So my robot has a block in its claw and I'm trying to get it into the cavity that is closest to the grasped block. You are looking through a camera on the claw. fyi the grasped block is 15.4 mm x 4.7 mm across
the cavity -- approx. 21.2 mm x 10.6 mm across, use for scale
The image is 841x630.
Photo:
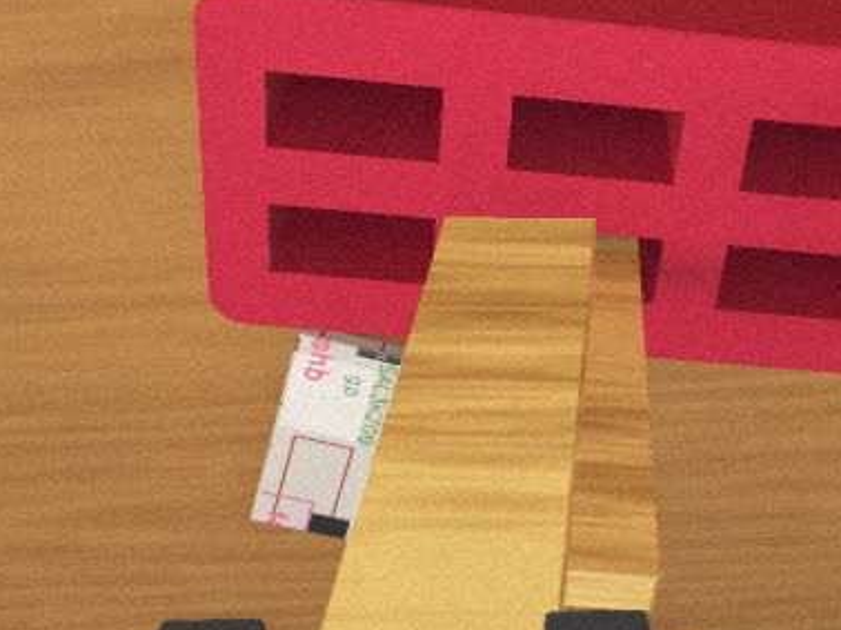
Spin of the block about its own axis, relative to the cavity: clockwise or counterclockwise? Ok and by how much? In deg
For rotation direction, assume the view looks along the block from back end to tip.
8 degrees counterclockwise

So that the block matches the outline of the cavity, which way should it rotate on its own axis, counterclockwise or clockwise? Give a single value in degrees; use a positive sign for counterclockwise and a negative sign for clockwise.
-8

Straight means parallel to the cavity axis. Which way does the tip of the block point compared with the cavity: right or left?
Right

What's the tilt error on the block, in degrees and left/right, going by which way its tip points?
3° right

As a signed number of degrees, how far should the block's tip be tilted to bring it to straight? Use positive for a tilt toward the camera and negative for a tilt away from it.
+2°

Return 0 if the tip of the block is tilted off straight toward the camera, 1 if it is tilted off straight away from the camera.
1

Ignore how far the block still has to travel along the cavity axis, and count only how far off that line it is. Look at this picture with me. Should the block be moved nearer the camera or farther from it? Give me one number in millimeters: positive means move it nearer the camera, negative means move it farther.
-4 mm

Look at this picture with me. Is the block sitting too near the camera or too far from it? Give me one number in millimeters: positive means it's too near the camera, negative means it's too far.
+4 mm

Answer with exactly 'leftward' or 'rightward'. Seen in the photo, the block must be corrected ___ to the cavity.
rightward
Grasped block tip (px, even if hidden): [521, 235]
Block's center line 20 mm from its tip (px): [498, 356]
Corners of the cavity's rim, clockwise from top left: [512, 95], [686, 112], [673, 185], [506, 169]
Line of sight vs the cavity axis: 30 degrees

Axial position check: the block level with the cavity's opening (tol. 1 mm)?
No
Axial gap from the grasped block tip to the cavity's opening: 26 mm
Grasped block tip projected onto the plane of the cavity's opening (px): [531, 114]
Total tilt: 4 degrees
